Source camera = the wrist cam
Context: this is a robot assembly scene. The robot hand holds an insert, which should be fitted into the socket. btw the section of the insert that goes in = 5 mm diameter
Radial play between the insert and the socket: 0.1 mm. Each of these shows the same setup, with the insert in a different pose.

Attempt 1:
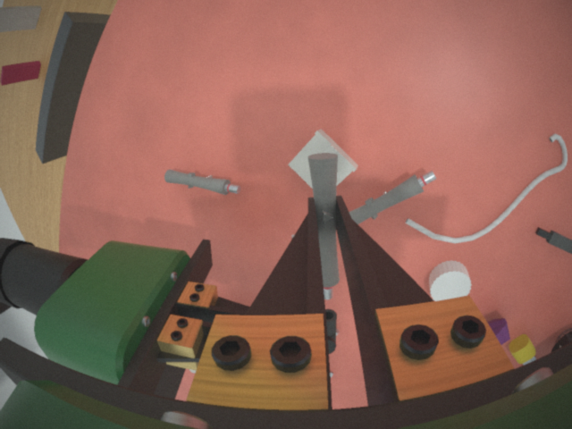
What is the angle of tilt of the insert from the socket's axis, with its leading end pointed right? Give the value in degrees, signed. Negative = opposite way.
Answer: 0
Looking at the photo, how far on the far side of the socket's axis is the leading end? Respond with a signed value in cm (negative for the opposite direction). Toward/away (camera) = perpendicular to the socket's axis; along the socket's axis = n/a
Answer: 0.0
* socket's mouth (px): (327, 315)
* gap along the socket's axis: 1.2 cm

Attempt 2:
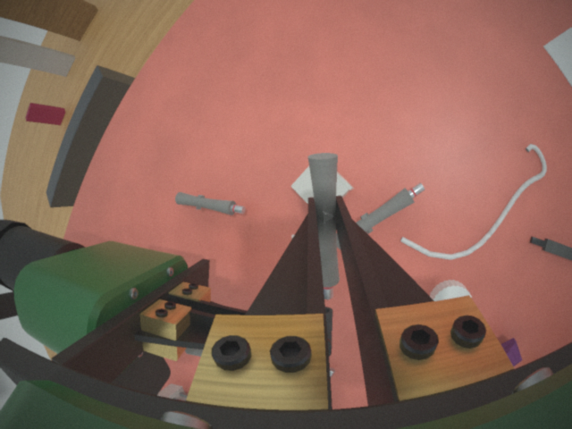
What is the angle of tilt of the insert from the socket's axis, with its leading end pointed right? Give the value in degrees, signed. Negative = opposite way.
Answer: 1
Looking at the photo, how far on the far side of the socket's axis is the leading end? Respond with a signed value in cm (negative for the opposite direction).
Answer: 0.1
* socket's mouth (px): (323, 310)
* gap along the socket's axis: 0.6 cm

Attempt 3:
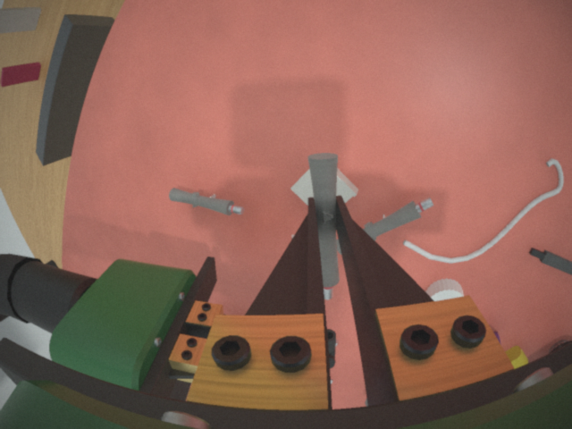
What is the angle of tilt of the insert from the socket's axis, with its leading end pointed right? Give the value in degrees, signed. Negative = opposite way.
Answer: 0
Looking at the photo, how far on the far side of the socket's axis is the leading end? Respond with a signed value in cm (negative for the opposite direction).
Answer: 0.0
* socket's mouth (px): (327, 335)
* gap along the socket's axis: 2.6 cm

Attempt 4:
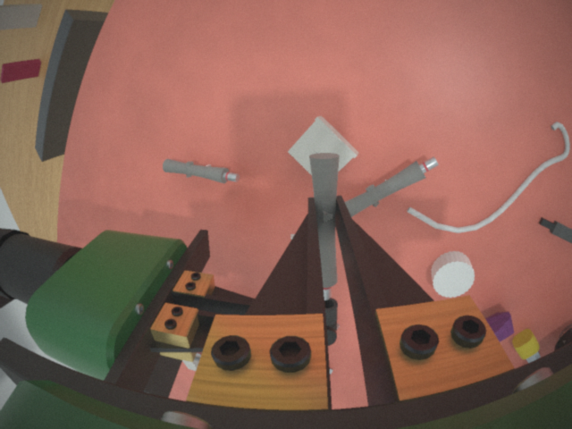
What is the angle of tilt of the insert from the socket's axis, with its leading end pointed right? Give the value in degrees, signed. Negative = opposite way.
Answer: -1
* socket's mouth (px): (328, 303)
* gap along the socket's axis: 0.4 cm

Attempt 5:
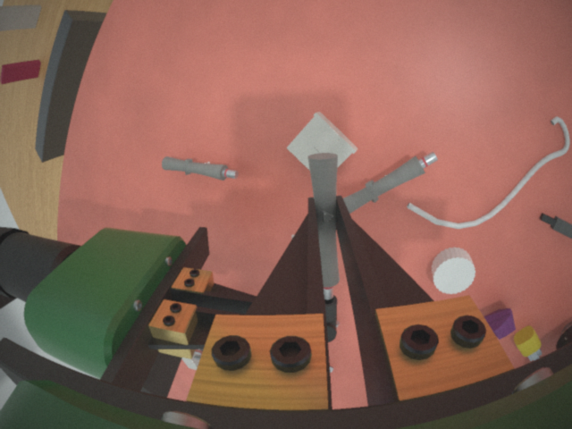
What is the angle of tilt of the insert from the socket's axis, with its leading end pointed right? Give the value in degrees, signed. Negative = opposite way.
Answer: 0
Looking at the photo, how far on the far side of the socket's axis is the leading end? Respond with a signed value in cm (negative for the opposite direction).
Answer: 0.0
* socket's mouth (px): (327, 299)
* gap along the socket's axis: 0.2 cm

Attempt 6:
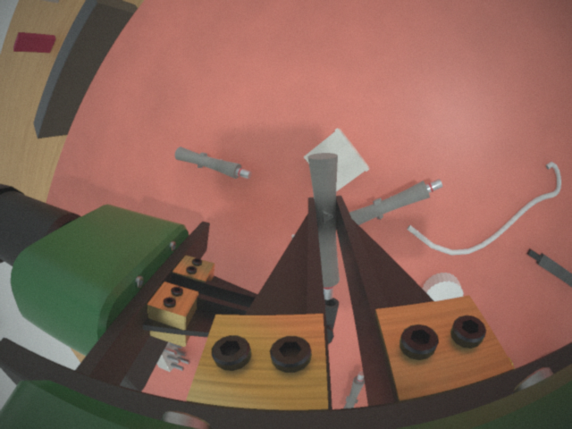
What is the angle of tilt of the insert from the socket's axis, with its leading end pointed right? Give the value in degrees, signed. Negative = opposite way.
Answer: 8
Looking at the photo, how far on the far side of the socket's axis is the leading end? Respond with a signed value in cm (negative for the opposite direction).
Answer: -0.3
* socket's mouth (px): (330, 302)
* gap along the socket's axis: 0.5 cm

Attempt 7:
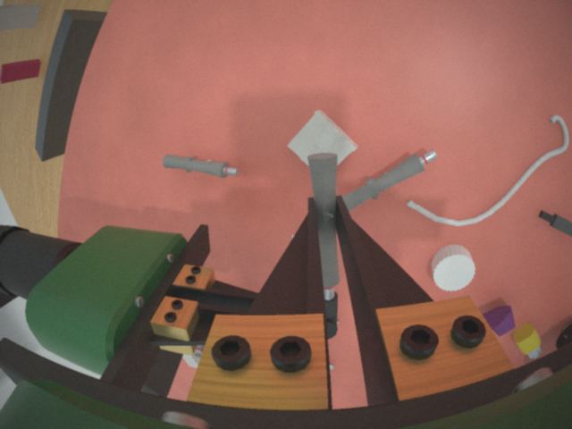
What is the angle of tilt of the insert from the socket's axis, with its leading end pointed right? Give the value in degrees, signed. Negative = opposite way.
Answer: 0
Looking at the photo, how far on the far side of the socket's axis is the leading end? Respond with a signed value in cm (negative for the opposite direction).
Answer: -0.2
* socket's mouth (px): (328, 296)
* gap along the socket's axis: 0.1 cm
